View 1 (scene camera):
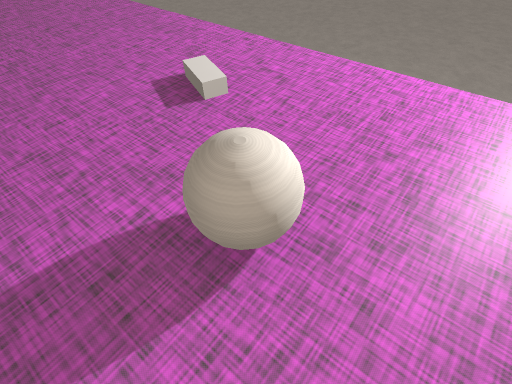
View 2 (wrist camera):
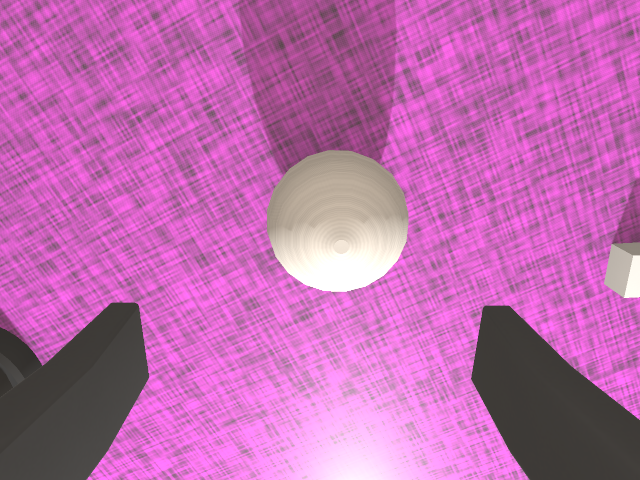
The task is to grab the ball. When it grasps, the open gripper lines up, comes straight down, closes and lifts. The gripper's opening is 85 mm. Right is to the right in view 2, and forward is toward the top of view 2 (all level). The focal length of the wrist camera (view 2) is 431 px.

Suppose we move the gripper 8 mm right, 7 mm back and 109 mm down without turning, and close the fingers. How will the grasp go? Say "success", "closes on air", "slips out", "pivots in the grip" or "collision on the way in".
success

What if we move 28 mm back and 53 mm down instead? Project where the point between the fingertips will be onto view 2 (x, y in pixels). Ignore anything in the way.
(312, 327)

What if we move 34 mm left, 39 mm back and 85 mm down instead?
(240, 311)

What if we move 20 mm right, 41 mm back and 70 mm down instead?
(357, 332)

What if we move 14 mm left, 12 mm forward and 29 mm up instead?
(230, 379)

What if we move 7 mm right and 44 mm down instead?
(333, 271)

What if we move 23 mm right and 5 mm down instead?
(399, 333)

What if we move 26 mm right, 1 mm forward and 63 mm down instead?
(379, 248)
